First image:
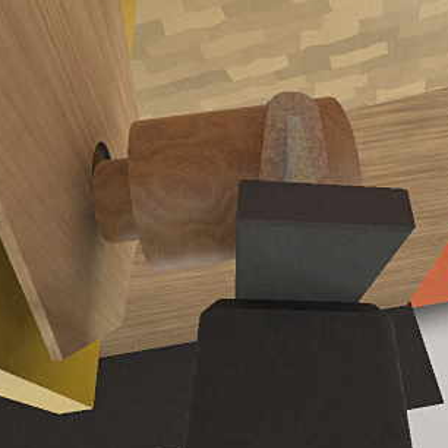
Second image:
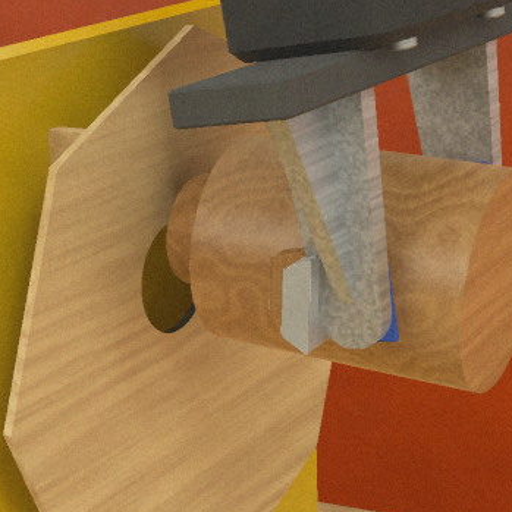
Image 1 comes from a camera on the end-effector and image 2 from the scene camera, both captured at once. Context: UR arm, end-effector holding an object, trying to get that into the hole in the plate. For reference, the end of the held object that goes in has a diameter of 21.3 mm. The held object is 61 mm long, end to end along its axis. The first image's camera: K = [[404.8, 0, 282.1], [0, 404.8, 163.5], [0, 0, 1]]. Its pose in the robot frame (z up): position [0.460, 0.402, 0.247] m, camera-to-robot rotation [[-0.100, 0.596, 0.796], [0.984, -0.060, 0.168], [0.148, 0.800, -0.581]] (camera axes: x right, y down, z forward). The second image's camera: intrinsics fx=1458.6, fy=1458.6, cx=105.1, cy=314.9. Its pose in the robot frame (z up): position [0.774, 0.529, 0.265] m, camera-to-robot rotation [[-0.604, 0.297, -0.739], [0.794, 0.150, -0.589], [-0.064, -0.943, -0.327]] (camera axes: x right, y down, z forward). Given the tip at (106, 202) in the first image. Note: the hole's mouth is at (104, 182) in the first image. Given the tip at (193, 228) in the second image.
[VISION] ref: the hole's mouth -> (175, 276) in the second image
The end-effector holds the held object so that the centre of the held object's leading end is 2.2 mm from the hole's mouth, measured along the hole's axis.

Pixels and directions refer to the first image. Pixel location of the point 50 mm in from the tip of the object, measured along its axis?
(298, 173)

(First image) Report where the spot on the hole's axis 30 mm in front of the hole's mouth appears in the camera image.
(215, 175)

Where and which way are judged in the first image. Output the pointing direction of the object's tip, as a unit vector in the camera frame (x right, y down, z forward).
[-0.98, 0.15, -0.15]

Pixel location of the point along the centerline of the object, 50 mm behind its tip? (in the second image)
(441, 271)

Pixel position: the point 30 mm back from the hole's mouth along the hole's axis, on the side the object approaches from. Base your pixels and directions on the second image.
(311, 298)

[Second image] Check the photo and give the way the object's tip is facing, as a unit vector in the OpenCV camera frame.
[-0.84, -0.18, 0.52]

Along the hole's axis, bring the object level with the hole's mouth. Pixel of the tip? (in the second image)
(183, 226)

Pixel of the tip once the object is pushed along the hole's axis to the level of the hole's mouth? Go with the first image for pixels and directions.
(96, 203)

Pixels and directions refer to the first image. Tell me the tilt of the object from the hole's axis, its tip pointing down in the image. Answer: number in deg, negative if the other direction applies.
4.8

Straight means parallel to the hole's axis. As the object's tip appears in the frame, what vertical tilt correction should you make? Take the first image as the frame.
Tip tilted up

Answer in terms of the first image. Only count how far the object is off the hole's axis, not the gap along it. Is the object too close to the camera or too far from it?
Too close

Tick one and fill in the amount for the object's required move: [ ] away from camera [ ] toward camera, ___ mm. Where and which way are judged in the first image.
Away from camera, 8.1 mm

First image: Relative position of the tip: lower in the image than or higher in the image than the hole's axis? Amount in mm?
lower, 5.4 mm

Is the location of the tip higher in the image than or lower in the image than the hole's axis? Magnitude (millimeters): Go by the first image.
lower, 5.4 mm

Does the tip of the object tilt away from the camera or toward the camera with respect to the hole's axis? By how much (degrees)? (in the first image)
away, 1.4°
